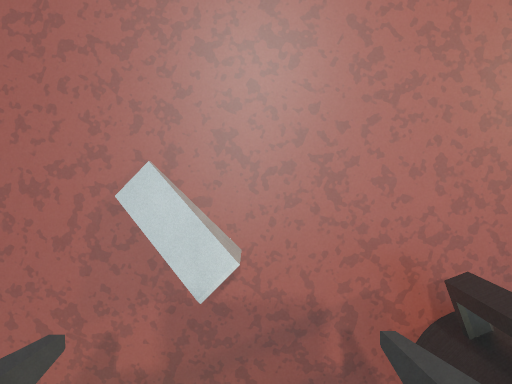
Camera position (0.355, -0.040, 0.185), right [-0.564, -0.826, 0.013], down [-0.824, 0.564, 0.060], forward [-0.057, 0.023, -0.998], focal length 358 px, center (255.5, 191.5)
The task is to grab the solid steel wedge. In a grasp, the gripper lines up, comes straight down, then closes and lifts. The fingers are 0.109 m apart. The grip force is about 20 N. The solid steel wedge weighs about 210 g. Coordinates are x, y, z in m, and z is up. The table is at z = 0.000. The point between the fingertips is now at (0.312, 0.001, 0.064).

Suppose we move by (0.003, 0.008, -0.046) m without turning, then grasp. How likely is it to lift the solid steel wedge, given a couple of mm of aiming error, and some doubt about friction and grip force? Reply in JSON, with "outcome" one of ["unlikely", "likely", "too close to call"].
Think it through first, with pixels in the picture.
Open fingertips: (98, 300) and (328, 297)
Their height above the table: 0.018 m
Way in: clear.
The fingers overlap it by 0.012 m from their tips.
They only catch its edge, so the first finger pushes it aside.
Answer: {"outcome": "unlikely"}

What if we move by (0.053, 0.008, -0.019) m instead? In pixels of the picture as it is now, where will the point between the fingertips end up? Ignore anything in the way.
(134, 219)

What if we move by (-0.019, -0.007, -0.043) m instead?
(267, 320)

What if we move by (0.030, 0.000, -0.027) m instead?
(186, 250)

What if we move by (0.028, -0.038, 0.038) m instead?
(276, 227)

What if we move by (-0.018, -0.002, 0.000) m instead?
(258, 377)

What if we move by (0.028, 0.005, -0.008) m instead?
(168, 275)
